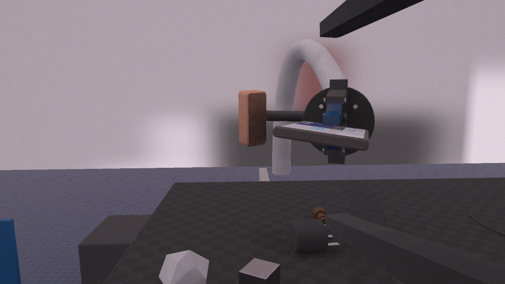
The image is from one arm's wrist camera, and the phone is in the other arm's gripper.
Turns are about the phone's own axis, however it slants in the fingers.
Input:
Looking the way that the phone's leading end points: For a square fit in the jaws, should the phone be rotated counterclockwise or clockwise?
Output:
Clockwise
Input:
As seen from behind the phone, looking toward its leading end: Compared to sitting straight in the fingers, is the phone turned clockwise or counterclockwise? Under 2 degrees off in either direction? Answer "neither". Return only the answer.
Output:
Counterclockwise
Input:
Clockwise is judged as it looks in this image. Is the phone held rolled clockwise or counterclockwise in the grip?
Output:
Clockwise
